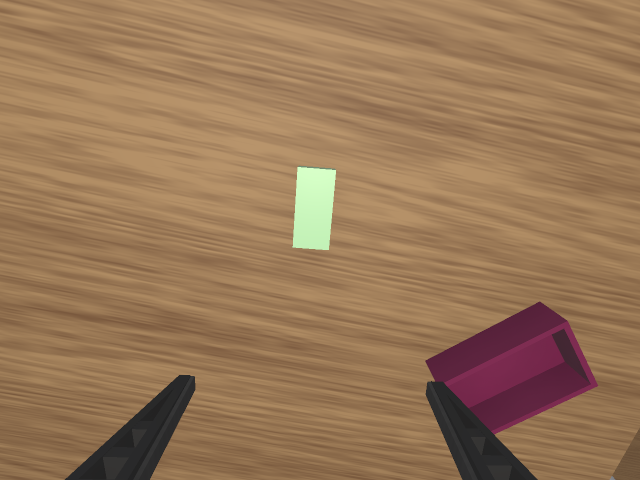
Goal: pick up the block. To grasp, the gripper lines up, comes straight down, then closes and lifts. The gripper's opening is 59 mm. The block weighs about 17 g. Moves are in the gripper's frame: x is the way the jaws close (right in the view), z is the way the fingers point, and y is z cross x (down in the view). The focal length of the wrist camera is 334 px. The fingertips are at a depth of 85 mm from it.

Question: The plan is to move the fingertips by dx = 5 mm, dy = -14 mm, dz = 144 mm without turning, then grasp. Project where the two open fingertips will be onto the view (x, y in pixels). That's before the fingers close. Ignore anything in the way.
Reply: (279, 216) and (368, 219)

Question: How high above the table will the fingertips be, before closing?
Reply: 6 mm

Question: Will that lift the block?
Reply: Yes

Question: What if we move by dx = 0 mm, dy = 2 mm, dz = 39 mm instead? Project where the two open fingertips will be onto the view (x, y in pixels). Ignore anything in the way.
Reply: (233, 315) and (392, 320)

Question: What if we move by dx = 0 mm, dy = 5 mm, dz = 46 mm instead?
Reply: (238, 312) and (388, 316)

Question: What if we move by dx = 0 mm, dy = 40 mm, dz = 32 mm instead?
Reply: (232, 416) and (387, 419)

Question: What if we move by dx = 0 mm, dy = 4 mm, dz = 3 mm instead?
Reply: (200, 386) and (421, 391)

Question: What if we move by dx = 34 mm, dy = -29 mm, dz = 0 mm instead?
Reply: (332, 278) and (583, 285)

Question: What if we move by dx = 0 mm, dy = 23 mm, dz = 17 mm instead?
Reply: (218, 407) and (401, 412)

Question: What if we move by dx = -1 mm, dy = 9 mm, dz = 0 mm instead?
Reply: (195, 409) and (419, 415)

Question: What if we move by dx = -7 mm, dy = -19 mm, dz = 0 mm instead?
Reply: (158, 314) and (404, 320)
